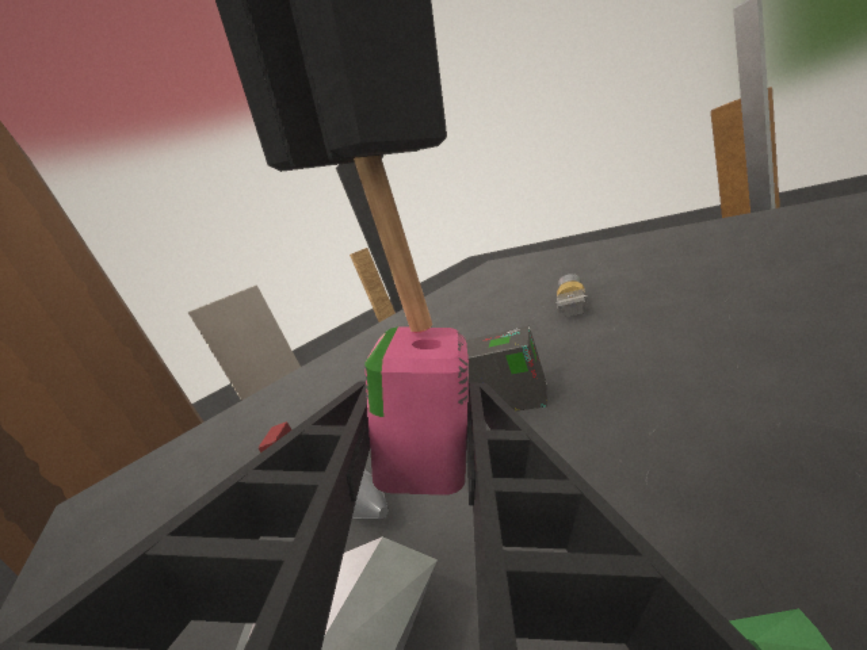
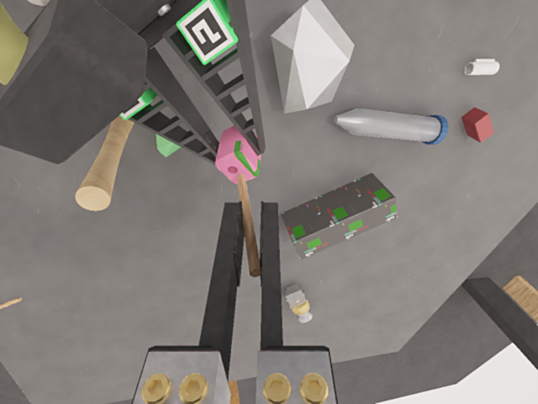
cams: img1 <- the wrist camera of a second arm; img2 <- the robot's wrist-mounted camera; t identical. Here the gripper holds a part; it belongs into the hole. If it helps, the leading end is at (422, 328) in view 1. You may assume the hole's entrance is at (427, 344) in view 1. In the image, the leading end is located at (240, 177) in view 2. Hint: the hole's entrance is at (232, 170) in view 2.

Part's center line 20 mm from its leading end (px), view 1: (388, 225)
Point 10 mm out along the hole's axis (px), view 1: (426, 289)
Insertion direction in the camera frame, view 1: [0.00, 0.96, 0.29]
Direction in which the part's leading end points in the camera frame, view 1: [0.28, 0.91, 0.32]
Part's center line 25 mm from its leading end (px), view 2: (245, 208)
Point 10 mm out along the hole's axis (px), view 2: (230, 184)
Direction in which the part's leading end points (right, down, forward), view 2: [-0.16, -0.64, 0.75]
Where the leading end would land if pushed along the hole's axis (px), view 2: (241, 175)
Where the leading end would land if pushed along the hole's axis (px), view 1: (422, 334)
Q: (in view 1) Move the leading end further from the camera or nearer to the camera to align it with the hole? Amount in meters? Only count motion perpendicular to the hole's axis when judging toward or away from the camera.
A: 0.0054 m nearer
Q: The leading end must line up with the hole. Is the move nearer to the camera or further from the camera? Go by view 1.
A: Nearer
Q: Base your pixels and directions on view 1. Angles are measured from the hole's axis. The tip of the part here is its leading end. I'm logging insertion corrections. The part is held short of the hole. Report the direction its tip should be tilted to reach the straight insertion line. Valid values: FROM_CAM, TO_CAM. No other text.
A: TO_CAM
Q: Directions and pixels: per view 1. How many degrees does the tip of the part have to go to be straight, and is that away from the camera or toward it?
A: 1.8°, toward the camera
